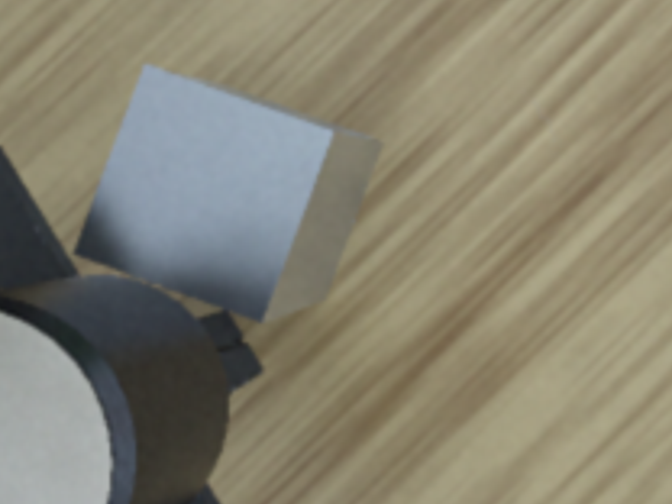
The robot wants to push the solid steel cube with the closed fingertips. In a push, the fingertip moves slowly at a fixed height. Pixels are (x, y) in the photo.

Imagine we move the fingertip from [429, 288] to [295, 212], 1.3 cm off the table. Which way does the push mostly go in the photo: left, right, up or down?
left

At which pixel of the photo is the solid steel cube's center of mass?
[243, 192]

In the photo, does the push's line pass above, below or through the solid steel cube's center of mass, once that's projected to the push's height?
Through it

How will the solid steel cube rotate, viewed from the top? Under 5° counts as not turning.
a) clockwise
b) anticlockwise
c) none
c
